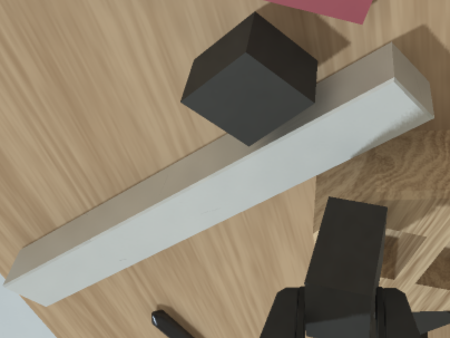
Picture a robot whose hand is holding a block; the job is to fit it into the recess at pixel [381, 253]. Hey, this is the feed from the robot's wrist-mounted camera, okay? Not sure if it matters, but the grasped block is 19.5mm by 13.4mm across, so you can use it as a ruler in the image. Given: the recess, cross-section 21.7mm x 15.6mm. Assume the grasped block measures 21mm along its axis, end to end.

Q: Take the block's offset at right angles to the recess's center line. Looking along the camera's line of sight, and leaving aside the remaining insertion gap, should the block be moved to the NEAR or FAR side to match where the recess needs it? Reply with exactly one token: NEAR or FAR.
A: FAR
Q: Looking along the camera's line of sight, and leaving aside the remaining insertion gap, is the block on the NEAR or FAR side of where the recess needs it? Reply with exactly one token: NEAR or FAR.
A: NEAR
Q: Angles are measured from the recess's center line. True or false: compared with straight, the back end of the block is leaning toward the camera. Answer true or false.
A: true
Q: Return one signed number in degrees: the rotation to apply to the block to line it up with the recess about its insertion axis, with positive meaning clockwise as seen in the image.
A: 18.3
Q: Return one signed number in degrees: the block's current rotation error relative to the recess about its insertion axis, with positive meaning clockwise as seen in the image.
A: -18.3
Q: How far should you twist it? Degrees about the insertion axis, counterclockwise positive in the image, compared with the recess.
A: -18.3
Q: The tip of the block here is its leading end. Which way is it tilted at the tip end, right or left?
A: right
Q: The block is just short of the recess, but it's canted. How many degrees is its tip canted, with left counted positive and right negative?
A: -10.9°
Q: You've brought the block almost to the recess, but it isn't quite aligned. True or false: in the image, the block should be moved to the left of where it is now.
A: False
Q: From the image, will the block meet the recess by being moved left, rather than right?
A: No
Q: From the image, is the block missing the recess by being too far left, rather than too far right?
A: Yes
